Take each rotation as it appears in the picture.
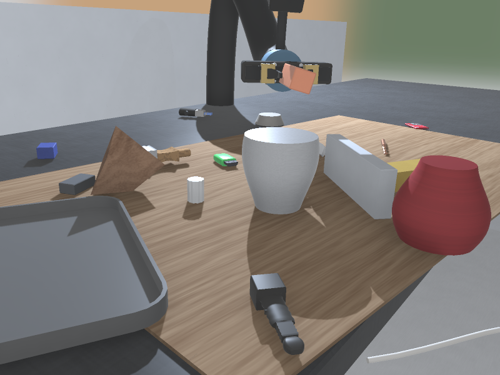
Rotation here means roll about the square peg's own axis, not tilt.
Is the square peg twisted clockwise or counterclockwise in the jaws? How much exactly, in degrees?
Clockwise, 15.5°
